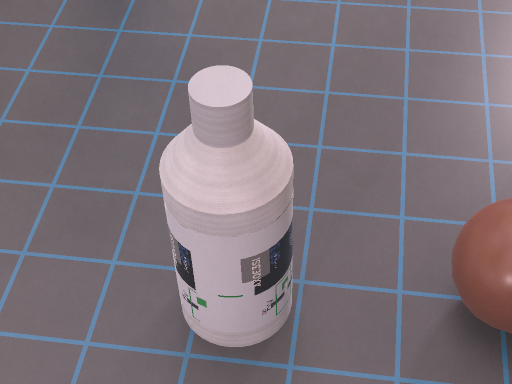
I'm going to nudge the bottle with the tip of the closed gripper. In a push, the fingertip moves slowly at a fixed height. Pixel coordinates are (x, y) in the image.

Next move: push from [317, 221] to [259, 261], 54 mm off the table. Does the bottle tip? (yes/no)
no
